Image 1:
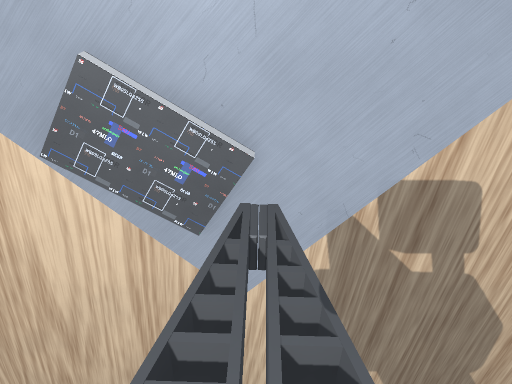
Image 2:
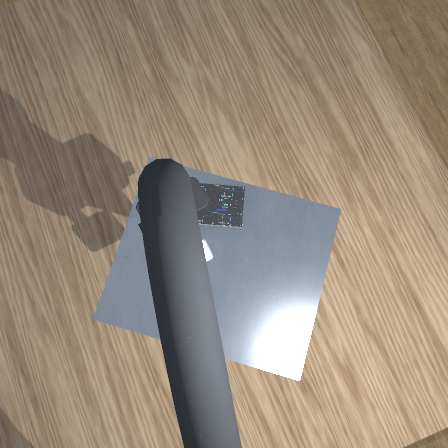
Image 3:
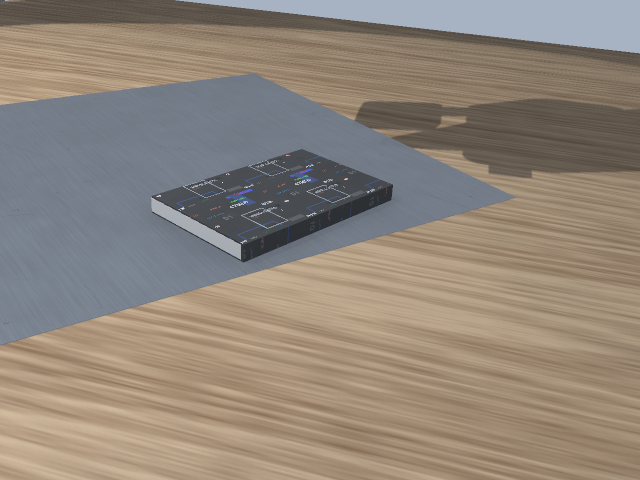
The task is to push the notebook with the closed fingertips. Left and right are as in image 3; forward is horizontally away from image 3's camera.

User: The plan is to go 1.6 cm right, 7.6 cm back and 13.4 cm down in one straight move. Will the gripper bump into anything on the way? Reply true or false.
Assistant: false
